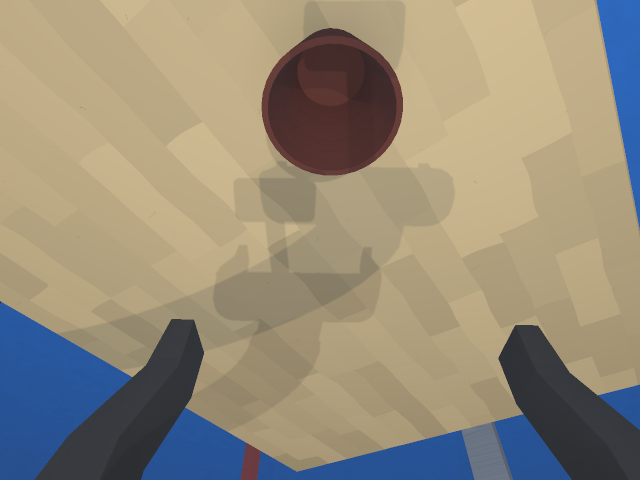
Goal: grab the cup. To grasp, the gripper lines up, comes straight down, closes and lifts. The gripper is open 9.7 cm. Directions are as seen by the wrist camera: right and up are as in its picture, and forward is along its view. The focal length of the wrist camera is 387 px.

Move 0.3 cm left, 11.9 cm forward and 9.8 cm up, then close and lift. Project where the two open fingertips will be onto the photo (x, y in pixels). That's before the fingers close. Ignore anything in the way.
[254, 133] and [409, 135]

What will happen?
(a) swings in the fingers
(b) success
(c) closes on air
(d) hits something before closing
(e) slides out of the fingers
b
